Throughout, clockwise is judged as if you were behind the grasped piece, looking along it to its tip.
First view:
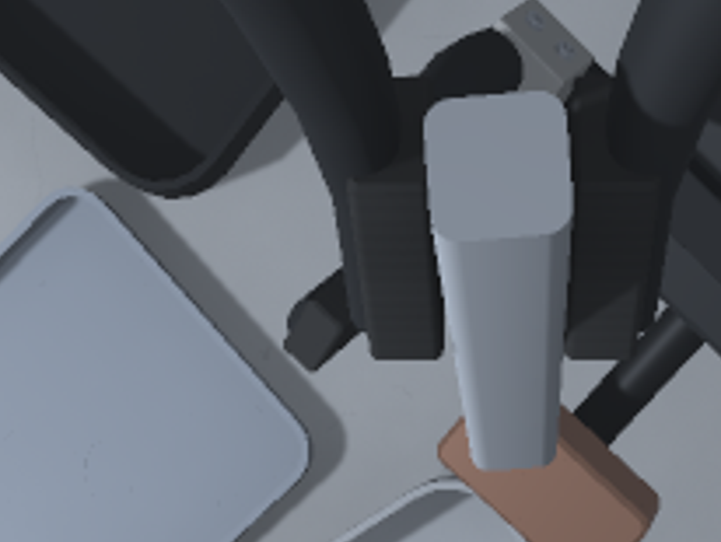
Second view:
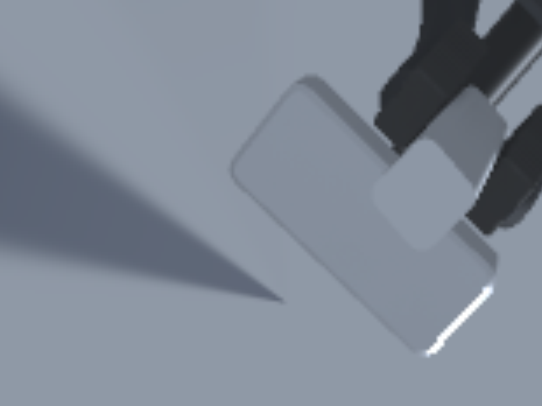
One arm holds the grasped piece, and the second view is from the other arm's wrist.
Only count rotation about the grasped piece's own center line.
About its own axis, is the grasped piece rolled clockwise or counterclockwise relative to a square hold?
counterclockwise

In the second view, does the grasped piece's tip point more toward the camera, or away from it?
toward

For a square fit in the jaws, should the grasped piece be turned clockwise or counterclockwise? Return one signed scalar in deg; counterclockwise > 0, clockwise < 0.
-4
